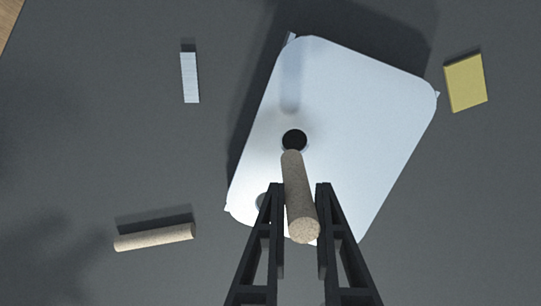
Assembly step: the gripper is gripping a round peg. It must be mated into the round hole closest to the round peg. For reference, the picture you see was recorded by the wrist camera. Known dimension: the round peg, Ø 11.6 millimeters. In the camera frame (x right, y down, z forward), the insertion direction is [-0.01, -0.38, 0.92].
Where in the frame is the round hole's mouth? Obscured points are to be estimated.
x=294, y=141

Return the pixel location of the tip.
x=291, y=159

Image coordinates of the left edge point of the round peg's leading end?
x=280, y=161

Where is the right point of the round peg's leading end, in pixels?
x=302, y=157

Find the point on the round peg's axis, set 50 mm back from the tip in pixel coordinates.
x=301, y=217

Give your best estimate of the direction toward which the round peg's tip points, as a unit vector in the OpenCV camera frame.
[-0.02, -0.42, 0.91]

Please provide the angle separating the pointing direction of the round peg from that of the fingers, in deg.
25°

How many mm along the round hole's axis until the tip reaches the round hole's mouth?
25.1 mm

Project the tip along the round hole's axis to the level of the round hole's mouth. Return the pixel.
x=288, y=142

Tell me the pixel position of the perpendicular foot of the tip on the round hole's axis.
x=298, y=158

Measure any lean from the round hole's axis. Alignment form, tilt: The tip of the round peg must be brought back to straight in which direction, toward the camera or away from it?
The tip must be brought back 2° away from the camera.

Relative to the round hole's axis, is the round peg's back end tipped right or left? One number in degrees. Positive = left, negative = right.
0

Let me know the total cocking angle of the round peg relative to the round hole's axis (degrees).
2°
